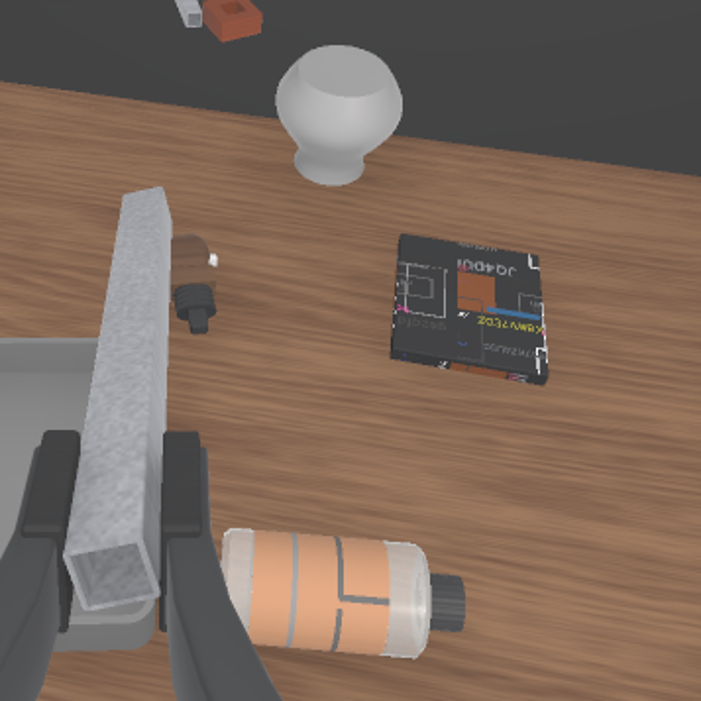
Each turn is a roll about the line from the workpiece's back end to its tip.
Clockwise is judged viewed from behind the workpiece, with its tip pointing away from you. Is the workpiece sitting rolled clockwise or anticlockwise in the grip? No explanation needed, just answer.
Anticlockwise
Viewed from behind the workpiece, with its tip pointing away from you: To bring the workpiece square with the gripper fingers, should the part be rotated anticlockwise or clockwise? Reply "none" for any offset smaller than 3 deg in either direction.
Clockwise
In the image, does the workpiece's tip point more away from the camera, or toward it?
Away
